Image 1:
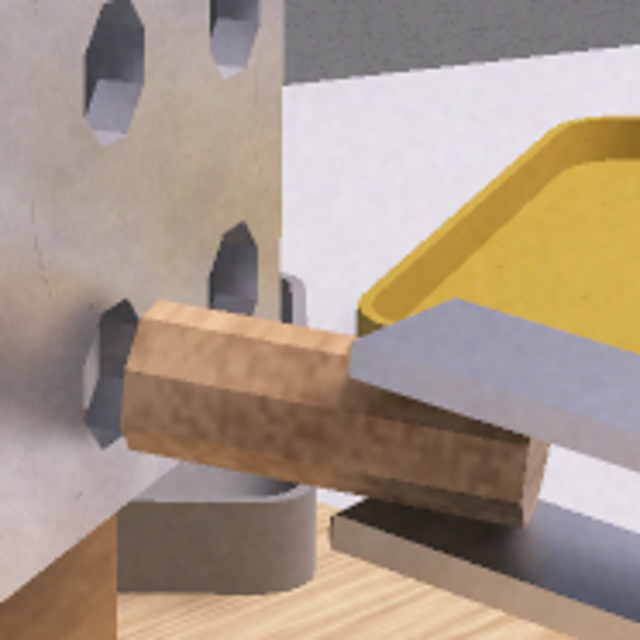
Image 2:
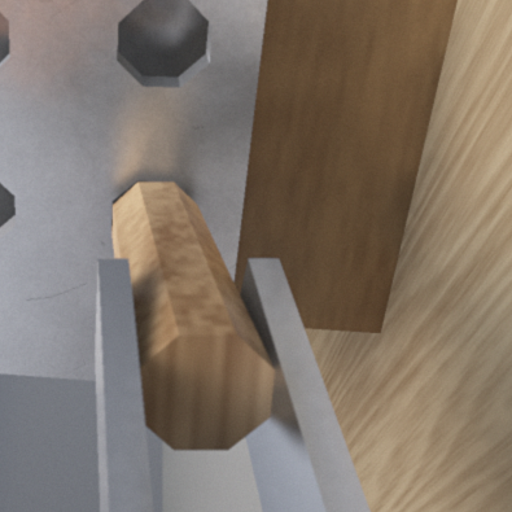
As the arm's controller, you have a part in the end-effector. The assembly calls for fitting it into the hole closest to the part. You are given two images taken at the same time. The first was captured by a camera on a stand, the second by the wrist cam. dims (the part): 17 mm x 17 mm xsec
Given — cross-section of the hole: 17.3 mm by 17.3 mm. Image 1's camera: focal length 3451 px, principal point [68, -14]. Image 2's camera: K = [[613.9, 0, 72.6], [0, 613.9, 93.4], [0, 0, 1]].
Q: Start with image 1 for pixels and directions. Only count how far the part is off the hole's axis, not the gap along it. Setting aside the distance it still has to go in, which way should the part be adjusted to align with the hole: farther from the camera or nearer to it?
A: Nearer
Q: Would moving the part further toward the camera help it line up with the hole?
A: Yes
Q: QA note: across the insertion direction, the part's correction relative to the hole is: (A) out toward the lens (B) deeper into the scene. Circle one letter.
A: A
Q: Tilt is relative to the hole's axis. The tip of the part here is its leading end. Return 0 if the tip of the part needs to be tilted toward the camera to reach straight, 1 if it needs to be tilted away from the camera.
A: 1
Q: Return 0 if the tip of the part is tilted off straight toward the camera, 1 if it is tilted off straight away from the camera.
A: 0
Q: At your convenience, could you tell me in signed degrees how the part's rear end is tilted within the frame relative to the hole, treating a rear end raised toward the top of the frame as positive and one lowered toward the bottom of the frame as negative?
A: -3°
